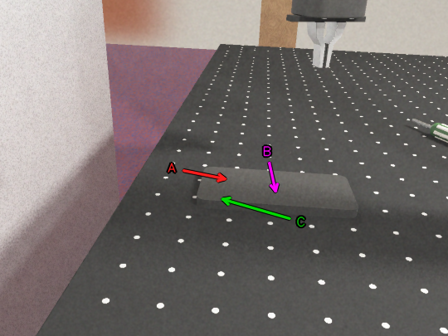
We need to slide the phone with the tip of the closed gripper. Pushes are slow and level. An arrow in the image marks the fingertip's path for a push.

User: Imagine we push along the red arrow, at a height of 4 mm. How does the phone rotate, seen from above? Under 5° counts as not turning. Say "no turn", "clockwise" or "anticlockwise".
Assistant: no turn
